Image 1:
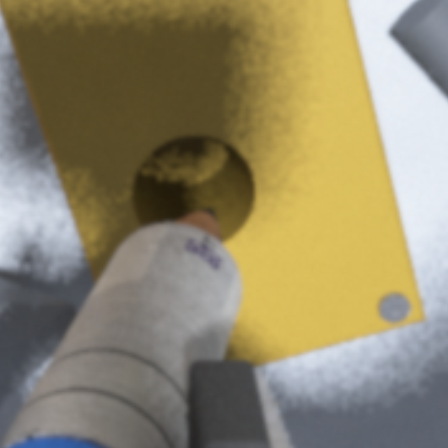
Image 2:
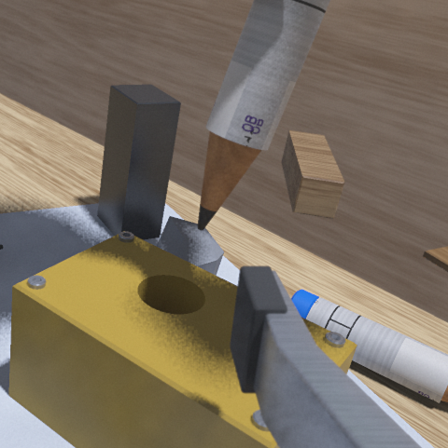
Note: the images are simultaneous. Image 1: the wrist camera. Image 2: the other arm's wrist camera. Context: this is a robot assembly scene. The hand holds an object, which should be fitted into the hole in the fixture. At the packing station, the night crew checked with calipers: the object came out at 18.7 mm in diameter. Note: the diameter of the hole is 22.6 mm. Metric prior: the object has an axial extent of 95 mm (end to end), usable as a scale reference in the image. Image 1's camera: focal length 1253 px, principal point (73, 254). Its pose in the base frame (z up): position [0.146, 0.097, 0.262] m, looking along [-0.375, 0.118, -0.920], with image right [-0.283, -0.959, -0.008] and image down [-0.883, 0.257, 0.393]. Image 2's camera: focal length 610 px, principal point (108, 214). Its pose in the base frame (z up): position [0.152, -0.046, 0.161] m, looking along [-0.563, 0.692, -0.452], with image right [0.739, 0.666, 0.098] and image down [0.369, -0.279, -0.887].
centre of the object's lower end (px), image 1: (208, 212)
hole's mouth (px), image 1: (193, 194)
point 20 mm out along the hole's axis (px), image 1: (203, 235)
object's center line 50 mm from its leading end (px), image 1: (143, 352)
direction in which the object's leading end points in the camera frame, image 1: [0.26, -0.38, 0.89]
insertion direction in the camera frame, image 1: [0.01, -0.39, 0.92]
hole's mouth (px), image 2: (171, 293)
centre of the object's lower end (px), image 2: (200, 229)
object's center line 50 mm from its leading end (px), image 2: (264, 67)
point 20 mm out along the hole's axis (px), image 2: (180, 241)
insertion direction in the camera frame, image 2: [-0.10, 0.89, 0.45]
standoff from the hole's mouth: 28 mm
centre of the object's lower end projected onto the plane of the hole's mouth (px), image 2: (185, 305)
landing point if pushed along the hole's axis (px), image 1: (194, 156)
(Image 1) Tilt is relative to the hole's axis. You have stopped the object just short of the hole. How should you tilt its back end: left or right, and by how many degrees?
Right, 14°
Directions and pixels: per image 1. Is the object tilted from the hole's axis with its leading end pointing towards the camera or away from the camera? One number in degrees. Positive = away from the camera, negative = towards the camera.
4
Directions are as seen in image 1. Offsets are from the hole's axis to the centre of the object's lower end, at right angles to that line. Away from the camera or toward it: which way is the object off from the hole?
toward
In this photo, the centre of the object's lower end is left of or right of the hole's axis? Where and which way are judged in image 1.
right
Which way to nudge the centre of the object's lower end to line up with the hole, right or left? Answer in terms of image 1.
left
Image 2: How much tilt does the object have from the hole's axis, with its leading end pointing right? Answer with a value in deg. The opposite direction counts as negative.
-11
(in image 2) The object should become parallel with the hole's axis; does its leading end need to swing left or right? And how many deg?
right, 11°
